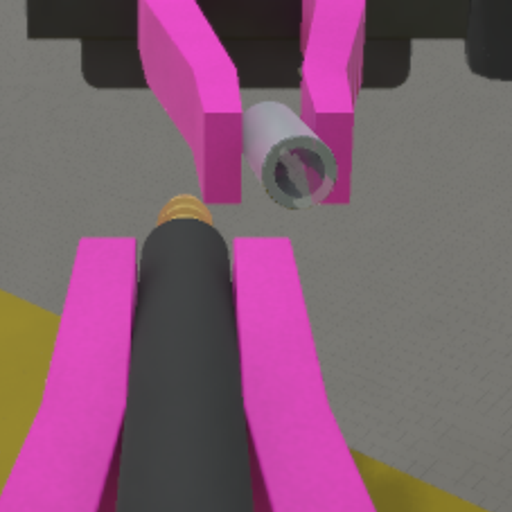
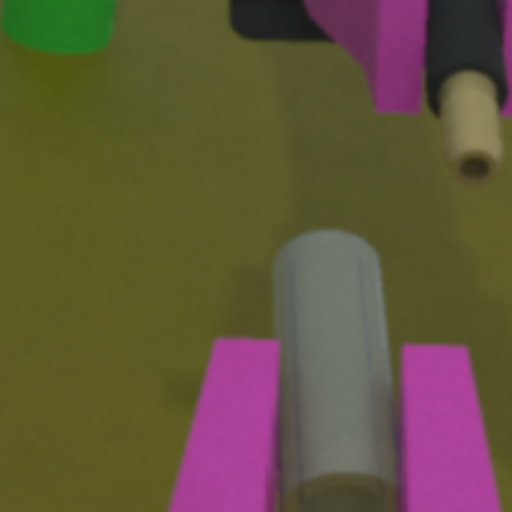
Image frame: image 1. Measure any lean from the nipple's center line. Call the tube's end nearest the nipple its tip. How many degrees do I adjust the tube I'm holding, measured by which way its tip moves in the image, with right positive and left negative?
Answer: -5°
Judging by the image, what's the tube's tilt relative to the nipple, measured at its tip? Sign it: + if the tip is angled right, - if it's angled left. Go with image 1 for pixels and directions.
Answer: 5°
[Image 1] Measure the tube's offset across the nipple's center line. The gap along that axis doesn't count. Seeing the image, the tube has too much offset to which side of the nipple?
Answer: The right
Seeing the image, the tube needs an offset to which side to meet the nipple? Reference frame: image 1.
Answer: The left
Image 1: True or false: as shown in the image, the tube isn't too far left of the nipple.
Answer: True
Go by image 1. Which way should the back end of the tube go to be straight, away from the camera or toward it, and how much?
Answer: Toward the camera, 4 degrees.
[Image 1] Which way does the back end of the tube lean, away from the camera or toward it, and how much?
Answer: Away from the camera, 4 degrees.
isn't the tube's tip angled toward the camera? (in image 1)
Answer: yes
